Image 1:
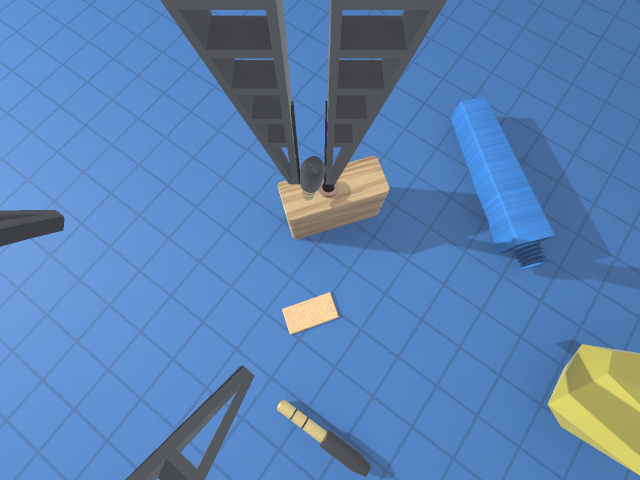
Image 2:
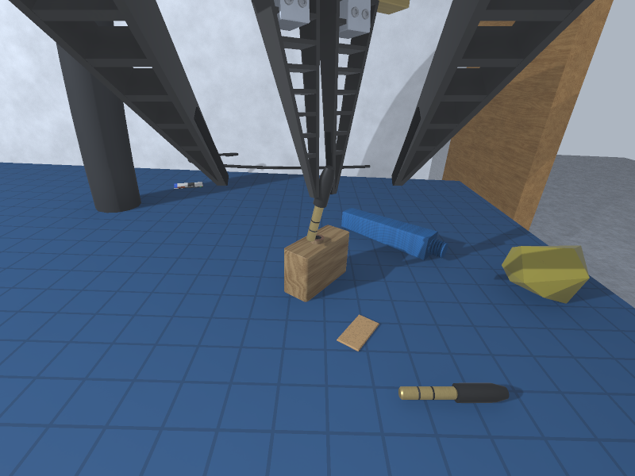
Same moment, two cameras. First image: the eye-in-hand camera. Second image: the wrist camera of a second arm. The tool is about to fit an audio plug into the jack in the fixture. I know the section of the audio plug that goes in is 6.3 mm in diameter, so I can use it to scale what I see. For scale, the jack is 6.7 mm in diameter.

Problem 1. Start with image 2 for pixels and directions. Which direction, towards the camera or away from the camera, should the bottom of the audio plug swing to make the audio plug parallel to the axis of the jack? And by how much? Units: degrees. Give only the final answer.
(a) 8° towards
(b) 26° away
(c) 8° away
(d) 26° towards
a
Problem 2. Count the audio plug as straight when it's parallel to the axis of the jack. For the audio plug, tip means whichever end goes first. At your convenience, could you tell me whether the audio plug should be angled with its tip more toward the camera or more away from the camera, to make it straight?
Toward
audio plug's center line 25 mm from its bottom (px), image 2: (318, 210)
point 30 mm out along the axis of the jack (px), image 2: (318, 200)
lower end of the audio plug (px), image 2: (310, 239)
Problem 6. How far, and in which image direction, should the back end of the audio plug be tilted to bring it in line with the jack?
11° to the left
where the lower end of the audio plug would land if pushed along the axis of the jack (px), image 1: (308, 197)
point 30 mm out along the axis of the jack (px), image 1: (330, 158)
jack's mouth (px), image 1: (328, 186)
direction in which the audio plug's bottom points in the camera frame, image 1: [-0.07, 0.06, 1.00]
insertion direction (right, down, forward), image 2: [-0.04, 0.89, 0.45]
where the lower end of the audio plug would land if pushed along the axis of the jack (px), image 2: (310, 244)
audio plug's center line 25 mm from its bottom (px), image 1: (310, 184)
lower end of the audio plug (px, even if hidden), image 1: (307, 194)
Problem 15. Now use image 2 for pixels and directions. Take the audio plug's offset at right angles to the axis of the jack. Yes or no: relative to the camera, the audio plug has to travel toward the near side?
No
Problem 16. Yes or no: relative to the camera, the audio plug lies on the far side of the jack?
No
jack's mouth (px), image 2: (316, 237)
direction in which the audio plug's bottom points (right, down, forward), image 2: [-0.23, 0.80, 0.55]
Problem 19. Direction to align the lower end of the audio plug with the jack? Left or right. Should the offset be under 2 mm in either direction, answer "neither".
right
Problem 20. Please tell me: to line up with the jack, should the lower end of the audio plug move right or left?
right
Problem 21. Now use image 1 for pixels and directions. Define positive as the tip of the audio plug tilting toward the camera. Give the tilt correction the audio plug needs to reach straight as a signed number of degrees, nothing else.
13
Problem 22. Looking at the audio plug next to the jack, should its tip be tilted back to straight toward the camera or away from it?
Its tip should be tilted back toward the camera.
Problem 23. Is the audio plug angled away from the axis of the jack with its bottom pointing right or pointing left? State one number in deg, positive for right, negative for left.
-4
